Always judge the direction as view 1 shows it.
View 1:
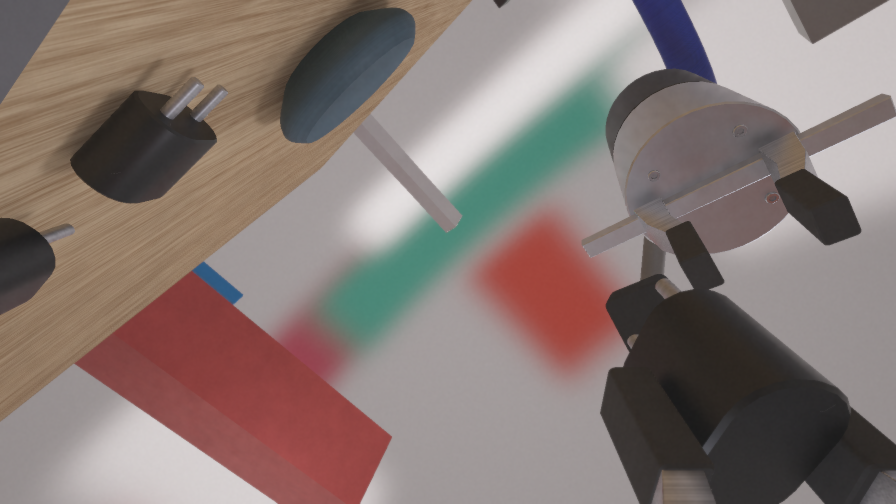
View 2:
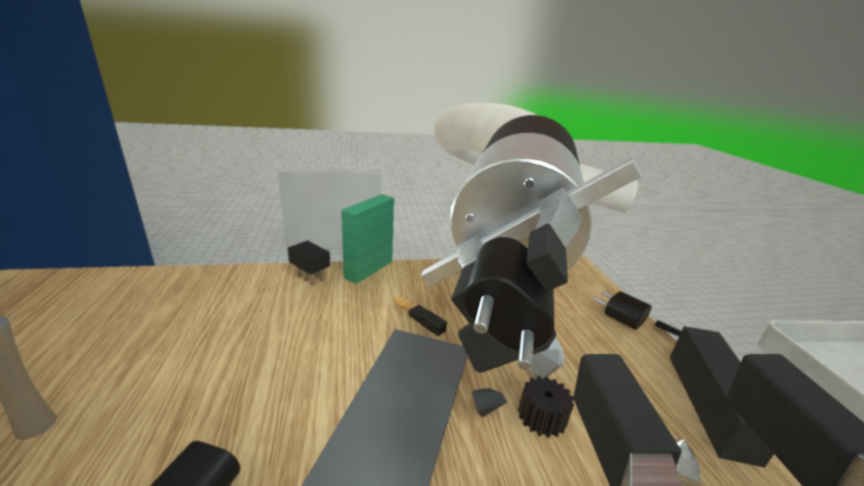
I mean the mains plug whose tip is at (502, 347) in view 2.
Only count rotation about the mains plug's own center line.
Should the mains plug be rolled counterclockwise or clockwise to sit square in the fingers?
Counterclockwise
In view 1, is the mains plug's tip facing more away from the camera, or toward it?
Away
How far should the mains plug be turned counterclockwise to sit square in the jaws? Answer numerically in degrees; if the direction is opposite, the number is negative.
+13.6
